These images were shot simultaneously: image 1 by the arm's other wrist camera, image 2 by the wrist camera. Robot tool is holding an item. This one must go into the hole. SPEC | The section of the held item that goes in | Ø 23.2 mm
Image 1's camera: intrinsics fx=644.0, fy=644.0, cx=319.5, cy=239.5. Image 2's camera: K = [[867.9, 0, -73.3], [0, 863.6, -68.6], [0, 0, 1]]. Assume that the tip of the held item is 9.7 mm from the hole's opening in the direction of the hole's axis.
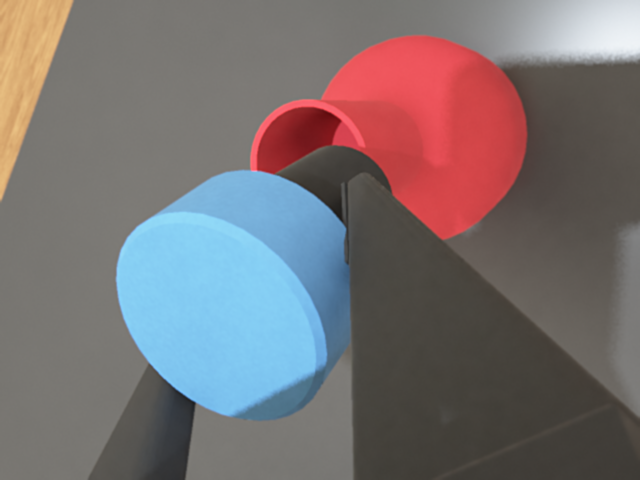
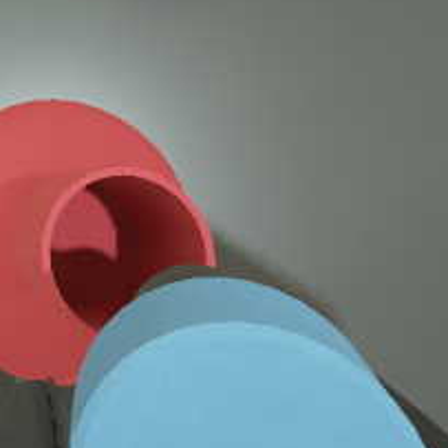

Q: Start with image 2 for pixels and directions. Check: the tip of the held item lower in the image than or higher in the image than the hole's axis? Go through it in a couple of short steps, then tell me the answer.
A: Tip at (198, 337), hole at (128, 255)
Gap along the axis ≈ 9.7 mm
Pushed straight in, it lands at (180, 327)
Its miss has a component of 72.1 px toward the bottom of the picture
Scale that way ≈ 7.11 px/mm
Offset = 72.1 / 7.11 = 10.1 mm
=> lower

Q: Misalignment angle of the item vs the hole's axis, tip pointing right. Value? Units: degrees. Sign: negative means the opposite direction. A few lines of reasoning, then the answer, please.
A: Tip at (198, 337)
30 mm back along its center line: (228, 438)
If it were straight, that would be at (280, 379)
The difference has a component of 54.4 px left
At about 9.51 px/mm, that's 54.4 / 9.51 = 5.7 mm
Its rear end leans asin(5.7 / 30) = 11° that way, so its tip points right
=> 11

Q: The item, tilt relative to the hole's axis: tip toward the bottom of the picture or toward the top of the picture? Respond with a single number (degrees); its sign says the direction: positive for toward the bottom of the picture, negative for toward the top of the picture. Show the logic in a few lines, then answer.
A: Tip at (198, 337)
30 mm back along its center line: (228, 438)
If it were straight, that would be at (280, 379)
The difference has a component of 61.2 px toward the bottom of the picture
At about 10.61 px/mm, that's 61.2 / 10.61 = 5.8 mm
Its rear end leans asin(5.8 / 30) = 11° that way, so its tip points toward the top of the picture
=> -11
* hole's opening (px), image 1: (307, 165)
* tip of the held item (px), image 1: (343, 195)
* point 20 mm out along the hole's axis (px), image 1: (262, 175)
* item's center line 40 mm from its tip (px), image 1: (230, 308)
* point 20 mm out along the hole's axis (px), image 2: (160, 264)
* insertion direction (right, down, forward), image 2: [0.01, 0.30, 0.95]
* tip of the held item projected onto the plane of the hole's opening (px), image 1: (360, 189)

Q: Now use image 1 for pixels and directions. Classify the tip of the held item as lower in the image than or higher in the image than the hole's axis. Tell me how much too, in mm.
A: lower, 7.6 mm

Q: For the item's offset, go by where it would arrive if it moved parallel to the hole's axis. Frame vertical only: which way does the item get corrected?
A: Toward the top
